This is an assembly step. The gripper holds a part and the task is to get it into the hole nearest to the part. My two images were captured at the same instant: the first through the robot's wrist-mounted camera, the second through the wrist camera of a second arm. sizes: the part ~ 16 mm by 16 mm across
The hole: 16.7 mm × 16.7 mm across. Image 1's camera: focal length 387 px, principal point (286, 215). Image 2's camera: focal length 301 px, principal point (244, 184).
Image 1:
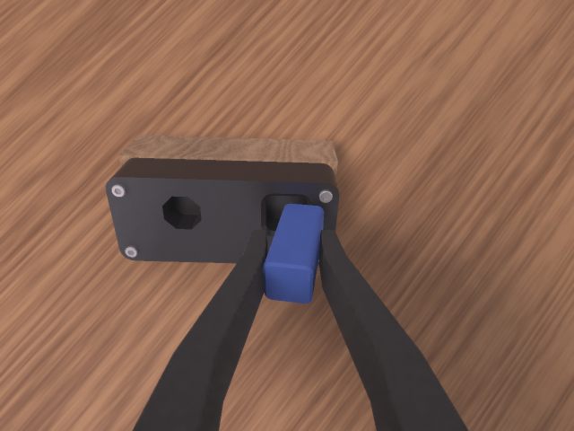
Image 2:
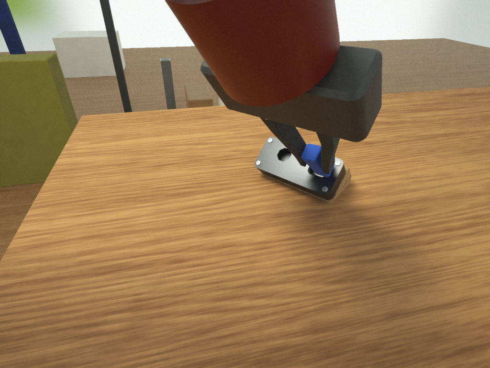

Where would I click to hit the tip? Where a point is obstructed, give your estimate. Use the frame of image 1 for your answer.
(303, 220)
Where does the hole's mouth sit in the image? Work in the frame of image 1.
(286, 216)
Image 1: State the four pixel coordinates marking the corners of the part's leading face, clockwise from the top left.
(286, 204), (322, 207), (320, 237), (286, 233)
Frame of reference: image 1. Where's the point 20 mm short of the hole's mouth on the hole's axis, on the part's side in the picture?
(285, 243)
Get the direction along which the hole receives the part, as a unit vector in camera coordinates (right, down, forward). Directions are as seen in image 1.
[0.00, -0.51, 0.86]
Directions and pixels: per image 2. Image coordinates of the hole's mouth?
(319, 167)
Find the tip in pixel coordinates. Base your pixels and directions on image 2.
(325, 168)
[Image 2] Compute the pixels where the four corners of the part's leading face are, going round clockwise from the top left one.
(321, 161), (334, 164), (328, 177), (316, 173)
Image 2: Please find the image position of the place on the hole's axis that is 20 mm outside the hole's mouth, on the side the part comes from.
(315, 159)
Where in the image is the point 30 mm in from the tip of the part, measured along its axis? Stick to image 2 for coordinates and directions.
(314, 156)
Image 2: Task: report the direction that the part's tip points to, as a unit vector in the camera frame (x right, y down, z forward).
[0.54, 0.36, 0.76]
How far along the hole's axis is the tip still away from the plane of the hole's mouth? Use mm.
3 mm
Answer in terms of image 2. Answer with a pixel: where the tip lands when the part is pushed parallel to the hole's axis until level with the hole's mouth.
(325, 169)
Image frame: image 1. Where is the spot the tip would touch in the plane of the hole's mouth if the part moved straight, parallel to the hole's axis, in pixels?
(303, 217)
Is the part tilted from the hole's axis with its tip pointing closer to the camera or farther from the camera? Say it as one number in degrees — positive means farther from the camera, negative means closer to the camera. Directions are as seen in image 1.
-0.9
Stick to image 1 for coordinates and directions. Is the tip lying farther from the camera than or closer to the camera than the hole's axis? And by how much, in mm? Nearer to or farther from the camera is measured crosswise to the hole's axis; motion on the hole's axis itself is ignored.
farther, 1 mm
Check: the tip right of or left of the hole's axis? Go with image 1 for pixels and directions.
right
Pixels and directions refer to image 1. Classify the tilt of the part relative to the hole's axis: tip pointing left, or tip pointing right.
right
